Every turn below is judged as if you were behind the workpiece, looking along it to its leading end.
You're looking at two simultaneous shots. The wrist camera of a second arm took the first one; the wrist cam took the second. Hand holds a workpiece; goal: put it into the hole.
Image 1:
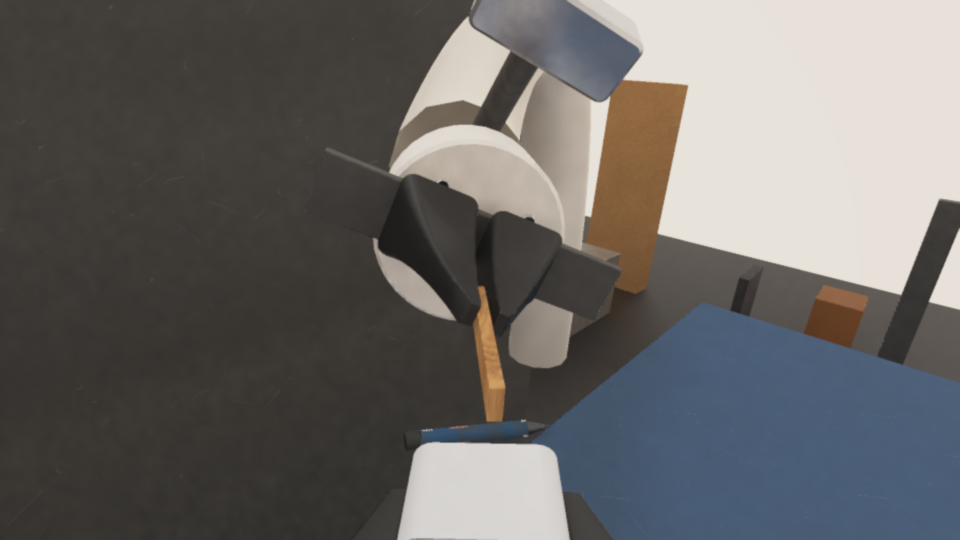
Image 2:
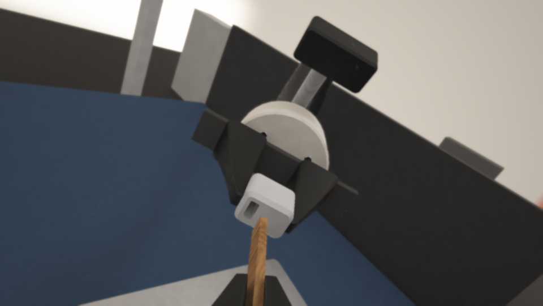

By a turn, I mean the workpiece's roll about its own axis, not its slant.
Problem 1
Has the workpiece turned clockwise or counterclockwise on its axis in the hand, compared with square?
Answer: clockwise

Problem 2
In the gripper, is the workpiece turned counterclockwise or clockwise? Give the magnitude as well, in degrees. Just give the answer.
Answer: clockwise, 21°
